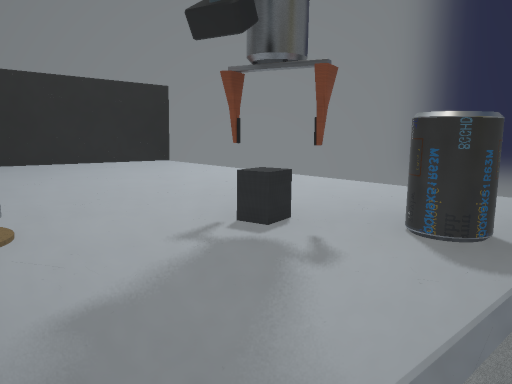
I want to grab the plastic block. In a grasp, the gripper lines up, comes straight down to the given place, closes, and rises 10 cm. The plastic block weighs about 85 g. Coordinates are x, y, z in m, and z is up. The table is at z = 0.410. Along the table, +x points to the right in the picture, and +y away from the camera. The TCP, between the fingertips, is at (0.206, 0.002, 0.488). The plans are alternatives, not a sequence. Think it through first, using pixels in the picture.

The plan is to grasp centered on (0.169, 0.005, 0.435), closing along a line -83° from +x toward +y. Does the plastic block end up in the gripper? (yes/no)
Open fingertips: (236, 188) and (242, 201)
Their height above the table: 0.025 m
Way in: clear.
The fingers overlap it by 0.028 m from their tips.
They meet a corner or a slope.
That's too steep for friction to hold.
Answer: no

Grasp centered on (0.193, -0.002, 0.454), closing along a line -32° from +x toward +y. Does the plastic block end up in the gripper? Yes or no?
Open fingertips: (227, 174) and (300, 179)
Their height above the table: 0.044 m
Way in: clear.
The fingers overlap it by 0.008 m from their tips.
Width at the pads: 0.037 m
Once gripped, the pads press on it head-on.
Weight: about 85 g
Center of mass: (264, 194), 0.002 m horizontally from the middle of where it's gripped
The pads can hold that.
Answer: Yes

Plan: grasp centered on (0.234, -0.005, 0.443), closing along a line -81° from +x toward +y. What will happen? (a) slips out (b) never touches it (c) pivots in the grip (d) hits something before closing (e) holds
Open fingertips: (291, 183) and (313, 194)
Their height above the table: 0.033 m
Way in: clear.
Between the pads: nothing. They close 0.005 m to the side of it.
Answer: b

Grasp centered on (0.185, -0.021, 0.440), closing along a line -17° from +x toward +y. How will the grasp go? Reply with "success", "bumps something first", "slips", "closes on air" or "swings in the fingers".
Open fingertips: (213, 190) and (297, 195)
Their height above the table: 0.030 m
Way in: clear.
The fingers overlap it by 0.023 m from their tips.
They meet a corner or a slope.
That's too steep for friction to hold.
Answer: slips
